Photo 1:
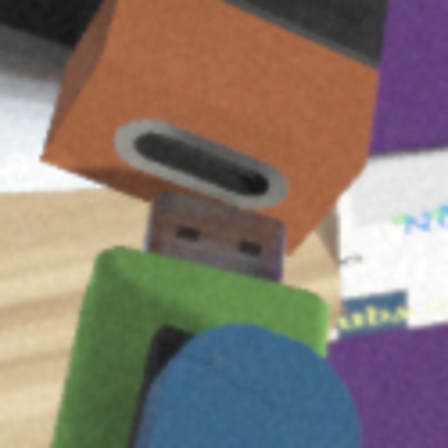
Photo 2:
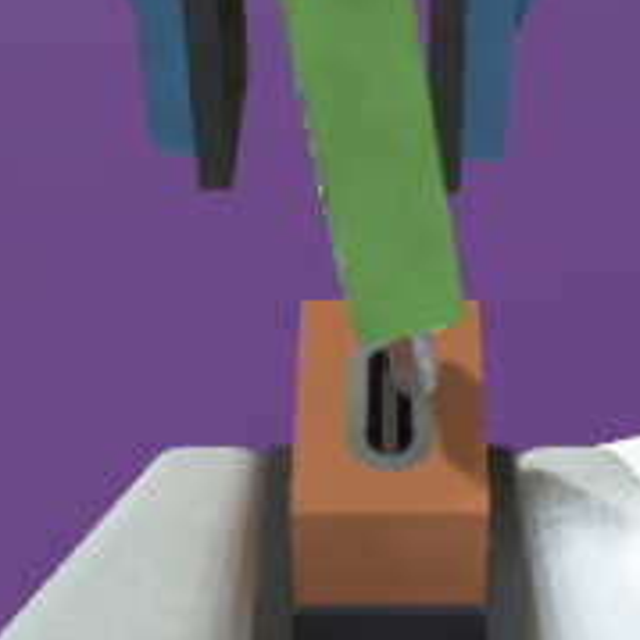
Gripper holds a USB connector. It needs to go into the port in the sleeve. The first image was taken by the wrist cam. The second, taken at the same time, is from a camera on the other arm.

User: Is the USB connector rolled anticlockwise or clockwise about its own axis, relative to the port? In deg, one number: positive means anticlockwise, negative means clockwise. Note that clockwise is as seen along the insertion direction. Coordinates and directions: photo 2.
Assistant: 10
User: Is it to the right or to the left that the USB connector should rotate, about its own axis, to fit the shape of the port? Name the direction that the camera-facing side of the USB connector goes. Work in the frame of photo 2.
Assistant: left
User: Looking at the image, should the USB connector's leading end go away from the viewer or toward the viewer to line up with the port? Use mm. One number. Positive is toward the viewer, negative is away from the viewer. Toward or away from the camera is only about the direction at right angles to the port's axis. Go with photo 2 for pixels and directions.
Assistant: 2.0
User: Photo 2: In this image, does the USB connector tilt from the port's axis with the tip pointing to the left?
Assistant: no
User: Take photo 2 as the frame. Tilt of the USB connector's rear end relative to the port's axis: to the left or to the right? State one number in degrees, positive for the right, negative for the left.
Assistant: -8
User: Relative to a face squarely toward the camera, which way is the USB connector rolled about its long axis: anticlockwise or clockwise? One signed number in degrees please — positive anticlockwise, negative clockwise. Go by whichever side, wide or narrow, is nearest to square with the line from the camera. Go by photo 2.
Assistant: 3
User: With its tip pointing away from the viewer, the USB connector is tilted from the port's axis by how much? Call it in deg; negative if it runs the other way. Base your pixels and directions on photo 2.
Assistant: 0
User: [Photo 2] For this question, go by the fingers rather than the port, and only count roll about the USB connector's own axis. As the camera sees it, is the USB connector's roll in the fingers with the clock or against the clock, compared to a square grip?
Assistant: against the clock
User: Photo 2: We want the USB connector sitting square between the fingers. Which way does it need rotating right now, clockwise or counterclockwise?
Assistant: It needs rotating clockwise, by 12°.
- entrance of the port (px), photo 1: (202, 165)
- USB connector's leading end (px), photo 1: (219, 215)
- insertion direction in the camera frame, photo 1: [0.00, -0.80, 0.60]
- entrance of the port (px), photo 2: (389, 400)
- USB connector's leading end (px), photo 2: (408, 347)
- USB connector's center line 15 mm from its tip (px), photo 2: (369, 149)
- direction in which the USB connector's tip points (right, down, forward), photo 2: [0.14, 0.77, 0.62]
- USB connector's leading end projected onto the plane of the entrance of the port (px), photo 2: (408, 375)
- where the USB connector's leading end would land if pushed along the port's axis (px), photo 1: (225, 186)
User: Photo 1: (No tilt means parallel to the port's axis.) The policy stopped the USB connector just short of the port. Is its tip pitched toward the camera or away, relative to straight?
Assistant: Its tip is pitched away from the camera.
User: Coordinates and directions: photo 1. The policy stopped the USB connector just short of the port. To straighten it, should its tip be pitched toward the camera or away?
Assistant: Its tip should be pitched toward the camera.
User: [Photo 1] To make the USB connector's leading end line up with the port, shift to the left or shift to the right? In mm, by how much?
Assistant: 1.6 mm left
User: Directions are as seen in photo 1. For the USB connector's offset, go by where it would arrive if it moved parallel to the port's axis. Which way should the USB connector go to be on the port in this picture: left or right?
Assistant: left
